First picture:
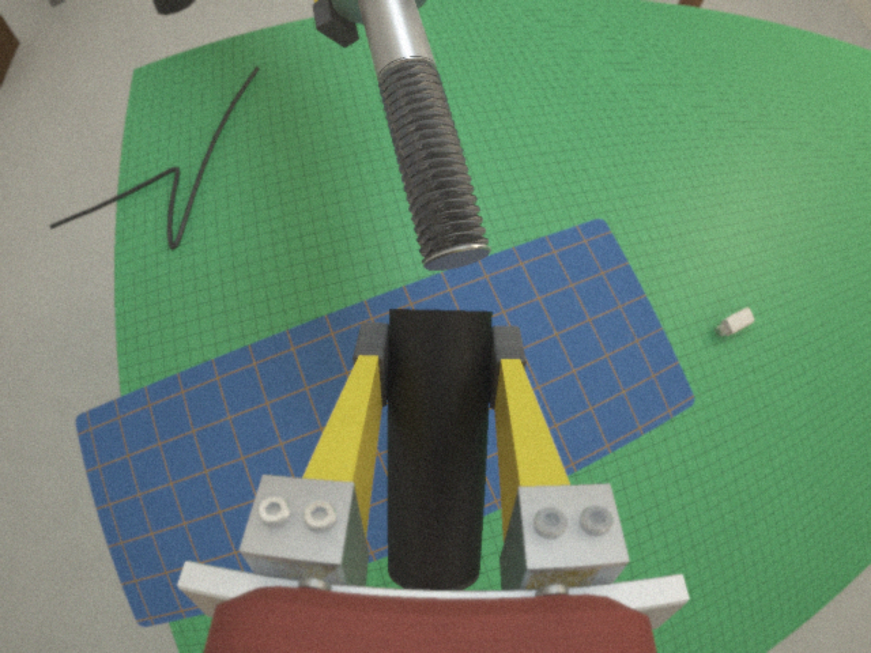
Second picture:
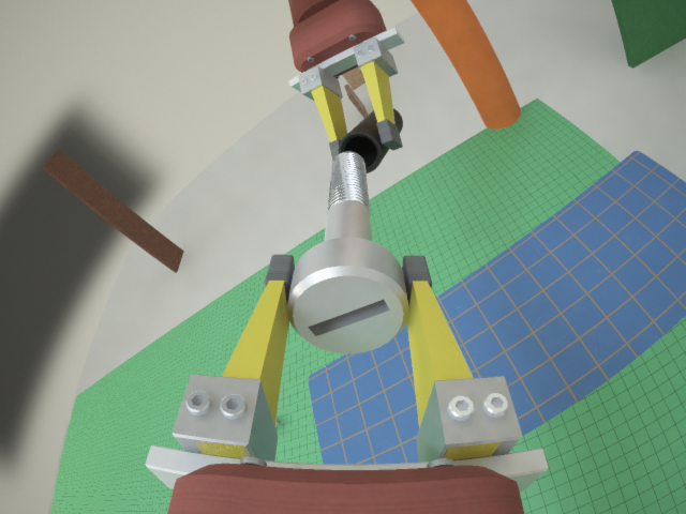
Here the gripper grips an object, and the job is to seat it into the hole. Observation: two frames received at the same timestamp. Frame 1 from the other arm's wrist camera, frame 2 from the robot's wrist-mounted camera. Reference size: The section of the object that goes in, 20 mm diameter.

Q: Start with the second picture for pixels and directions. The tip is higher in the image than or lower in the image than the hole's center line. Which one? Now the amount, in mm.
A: Lower, 4 mm
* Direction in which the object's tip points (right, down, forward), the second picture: [0.01, -0.58, 0.81]
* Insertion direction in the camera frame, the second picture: [0.31, -0.56, 0.77]
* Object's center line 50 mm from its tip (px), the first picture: x=417, y=109
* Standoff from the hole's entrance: 14 mm
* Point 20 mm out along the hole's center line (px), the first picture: x=442, y=236
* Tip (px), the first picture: x=457, y=260
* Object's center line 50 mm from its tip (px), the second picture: x=348, y=205
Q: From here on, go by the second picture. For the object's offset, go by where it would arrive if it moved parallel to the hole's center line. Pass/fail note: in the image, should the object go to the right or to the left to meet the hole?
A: To the right
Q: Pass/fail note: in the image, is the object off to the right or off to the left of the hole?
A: Off to the left
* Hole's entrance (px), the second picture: x=359, y=153
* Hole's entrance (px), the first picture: x=440, y=310
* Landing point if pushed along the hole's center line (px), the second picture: x=355, y=158
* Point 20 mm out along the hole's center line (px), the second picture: x=350, y=164
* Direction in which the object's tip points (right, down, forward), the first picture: [0.24, 0.97, -0.11]
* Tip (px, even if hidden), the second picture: x=348, y=166
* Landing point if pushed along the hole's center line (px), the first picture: x=456, y=310
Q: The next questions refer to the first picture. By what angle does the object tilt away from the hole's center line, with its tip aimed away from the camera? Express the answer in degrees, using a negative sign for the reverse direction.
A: -8
